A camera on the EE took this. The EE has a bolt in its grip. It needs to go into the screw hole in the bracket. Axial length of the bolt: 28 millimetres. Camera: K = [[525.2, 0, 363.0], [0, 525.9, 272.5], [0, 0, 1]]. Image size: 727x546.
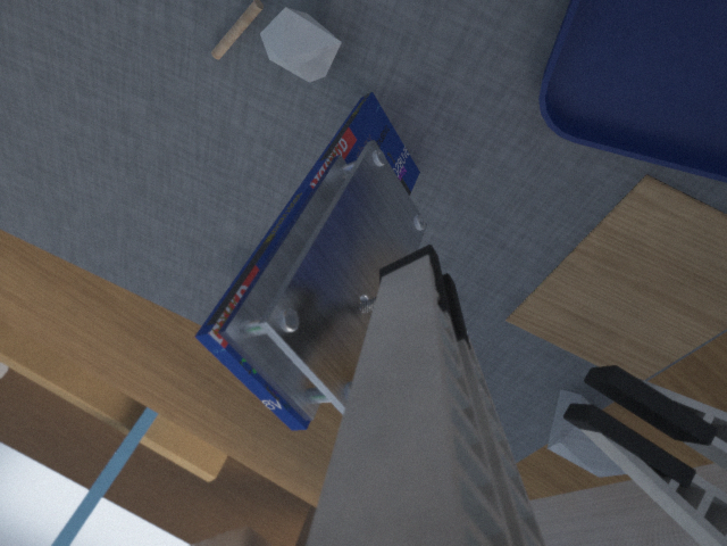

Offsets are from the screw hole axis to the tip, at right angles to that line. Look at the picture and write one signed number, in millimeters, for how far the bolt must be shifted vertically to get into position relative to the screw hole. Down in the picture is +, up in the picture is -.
-1.6 mm
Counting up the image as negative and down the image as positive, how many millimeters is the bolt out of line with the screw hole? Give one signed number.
+1.6 mm
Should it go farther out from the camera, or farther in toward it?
Farther out from the camera, 2.2 mm.
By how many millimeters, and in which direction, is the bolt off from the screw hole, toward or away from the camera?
2.2 mm toward the camera
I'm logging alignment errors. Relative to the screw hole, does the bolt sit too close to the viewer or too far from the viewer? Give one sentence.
It sits too close to the viewer.
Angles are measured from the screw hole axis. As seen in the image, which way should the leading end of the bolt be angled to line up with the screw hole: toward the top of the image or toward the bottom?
top
